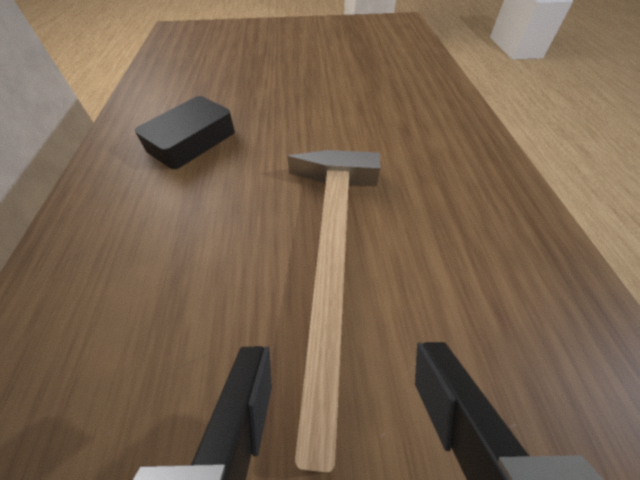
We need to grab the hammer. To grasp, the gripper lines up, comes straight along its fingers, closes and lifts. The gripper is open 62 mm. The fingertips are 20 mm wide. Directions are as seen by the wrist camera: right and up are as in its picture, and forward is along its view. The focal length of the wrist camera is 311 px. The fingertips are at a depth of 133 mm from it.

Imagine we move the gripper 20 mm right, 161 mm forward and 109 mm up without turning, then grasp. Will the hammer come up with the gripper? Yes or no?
Yes

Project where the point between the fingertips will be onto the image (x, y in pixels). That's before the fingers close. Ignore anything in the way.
(351, 181)

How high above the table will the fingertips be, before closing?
20 mm
